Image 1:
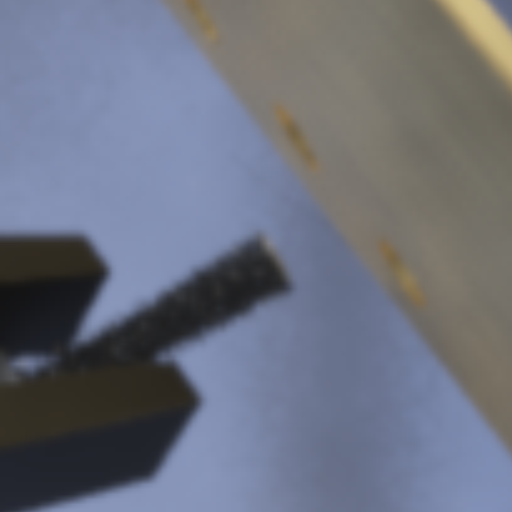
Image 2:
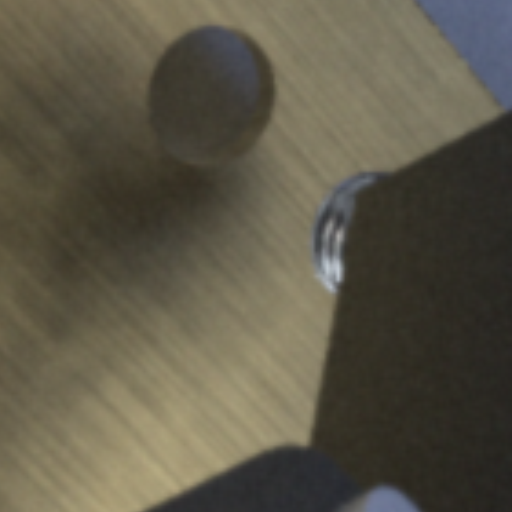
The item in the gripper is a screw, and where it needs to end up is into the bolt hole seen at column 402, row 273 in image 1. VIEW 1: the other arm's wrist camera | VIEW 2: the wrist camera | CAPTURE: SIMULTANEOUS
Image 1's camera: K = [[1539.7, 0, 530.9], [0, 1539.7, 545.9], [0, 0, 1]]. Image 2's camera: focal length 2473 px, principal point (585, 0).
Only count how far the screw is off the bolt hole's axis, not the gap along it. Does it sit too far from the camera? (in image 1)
Yes.
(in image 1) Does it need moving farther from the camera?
No.
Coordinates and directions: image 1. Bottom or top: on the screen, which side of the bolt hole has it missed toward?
top
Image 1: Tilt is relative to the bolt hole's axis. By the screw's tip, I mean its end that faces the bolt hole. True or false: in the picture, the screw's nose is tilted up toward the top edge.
False
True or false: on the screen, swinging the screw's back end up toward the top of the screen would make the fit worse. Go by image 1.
True
